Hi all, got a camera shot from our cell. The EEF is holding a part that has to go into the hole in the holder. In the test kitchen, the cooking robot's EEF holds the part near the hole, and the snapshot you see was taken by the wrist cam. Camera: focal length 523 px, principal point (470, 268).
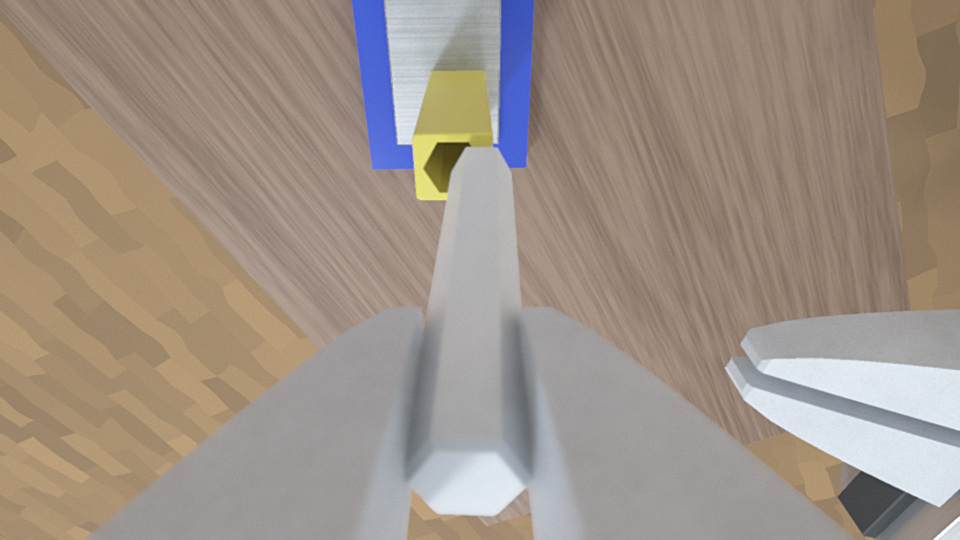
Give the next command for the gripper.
Tilt the part's back end 2° right, pivoting on its leading end. Move the part 8.2 mm left. Then push it straight in.
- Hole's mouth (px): (453, 168)
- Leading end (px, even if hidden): (481, 170)
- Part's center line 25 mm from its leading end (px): (479, 208)
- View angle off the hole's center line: 22°
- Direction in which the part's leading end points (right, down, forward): [0.04, -0.54, 0.84]
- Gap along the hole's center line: 1.3 mm
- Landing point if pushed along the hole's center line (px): (481, 168)
